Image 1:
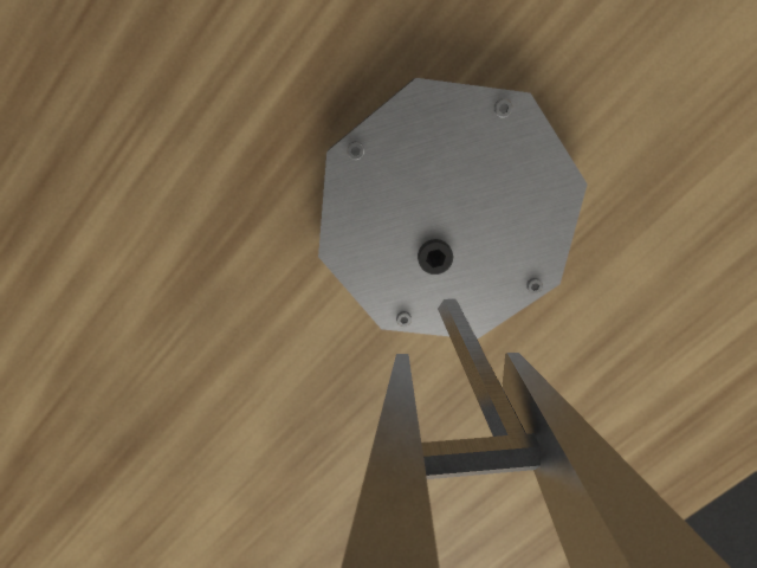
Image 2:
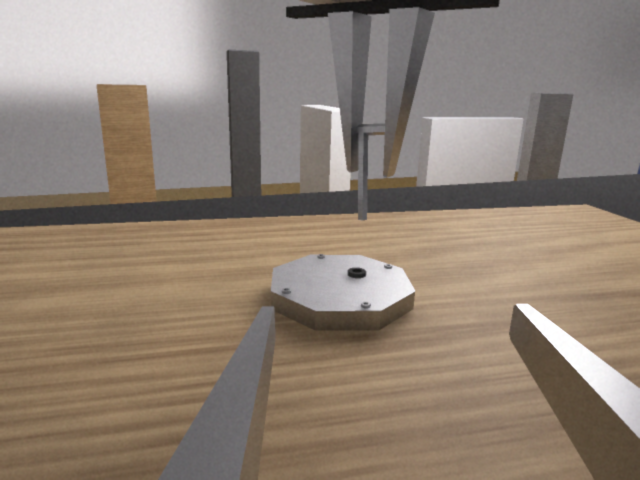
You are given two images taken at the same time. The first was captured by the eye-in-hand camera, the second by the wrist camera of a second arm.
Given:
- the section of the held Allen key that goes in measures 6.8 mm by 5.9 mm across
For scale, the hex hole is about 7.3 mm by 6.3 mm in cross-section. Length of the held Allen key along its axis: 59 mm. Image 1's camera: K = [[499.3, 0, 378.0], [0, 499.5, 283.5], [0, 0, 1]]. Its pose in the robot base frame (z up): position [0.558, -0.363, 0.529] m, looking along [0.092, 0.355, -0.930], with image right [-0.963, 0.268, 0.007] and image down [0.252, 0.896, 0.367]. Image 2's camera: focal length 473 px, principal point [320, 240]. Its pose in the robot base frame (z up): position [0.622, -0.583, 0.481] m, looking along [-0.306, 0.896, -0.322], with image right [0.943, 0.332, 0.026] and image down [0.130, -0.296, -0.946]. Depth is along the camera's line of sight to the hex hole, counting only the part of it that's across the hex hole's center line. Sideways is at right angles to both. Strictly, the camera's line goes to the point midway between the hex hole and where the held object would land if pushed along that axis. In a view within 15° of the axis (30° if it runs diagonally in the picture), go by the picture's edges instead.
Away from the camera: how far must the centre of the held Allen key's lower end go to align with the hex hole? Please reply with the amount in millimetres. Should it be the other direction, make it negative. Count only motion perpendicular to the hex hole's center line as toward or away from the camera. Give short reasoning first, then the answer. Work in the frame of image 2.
Image 2: tip at [362, 219], hex hole at [357, 270]
Image 1: tip at [448, 307], hex hole at [435, 258]
Let g be the gap along the axis, d the offset away from image 2's camera, and s the offset to the right in image 2
s ≈ 1.6 mm
In image 2 it looks 32.5 mm out along the axis: 0.93 g + 0.38 d = 32.5
In image 1 it looks 14.5 mm out along the axis: 0.34 g + 0.93 d + 0.14 s = 14.5
Solving: g = 33.7 mm, d = 3.0 mm
Final answer: -3.0
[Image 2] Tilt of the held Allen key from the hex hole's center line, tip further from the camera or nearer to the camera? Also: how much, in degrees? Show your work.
If it were straight, the held Allen key would be seen about 74° from end-on
It's seen about 82° from end-on
Its rear end leans 82 - 74 = 8° further from the camera, so its tip points nearer to the camera
Final answer: nearer, 8°
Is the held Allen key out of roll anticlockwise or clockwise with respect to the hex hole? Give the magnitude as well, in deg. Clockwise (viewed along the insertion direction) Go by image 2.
clockwise, 15°
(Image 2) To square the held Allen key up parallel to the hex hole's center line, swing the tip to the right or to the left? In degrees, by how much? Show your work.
Tip at [362, 219]
50 mm back along its center line: [363, 139]
If it were straight, that would be at [366, 140]
The difference has a component of 3.6 px to the left
At about 1.64 px/mm, that's 3.6 / 1.64 = 2.2 mm
Its rear end leans asin(2.2 / 50) = 3° that way, so its tip points to the right
Final answer: left, 3°
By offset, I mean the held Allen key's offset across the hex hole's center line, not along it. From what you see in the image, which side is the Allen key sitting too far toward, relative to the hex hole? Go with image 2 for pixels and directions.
The right
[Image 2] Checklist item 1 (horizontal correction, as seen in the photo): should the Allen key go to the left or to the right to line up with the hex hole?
Left
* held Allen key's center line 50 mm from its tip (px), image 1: [507, 430]
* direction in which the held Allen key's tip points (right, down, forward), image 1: [-0.11, -0.45, 0.89]
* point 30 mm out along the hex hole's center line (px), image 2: [359, 226]
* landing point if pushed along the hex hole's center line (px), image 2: [359, 269]
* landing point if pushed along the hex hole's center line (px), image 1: [435, 267]
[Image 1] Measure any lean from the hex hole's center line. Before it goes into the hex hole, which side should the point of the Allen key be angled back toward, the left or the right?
It should be angled back toward the right.
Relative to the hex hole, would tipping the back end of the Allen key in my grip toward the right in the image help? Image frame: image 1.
No
